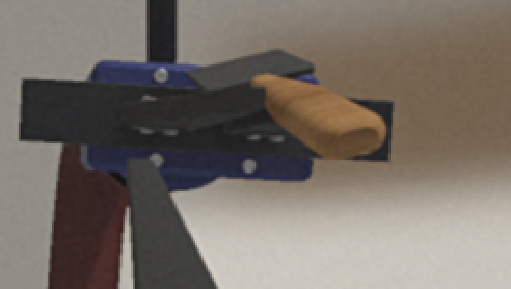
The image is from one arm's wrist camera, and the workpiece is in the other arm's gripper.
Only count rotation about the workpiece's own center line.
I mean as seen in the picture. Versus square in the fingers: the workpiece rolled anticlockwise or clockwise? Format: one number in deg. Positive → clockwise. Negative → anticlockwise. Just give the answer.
-17
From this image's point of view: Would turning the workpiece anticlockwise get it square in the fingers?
No
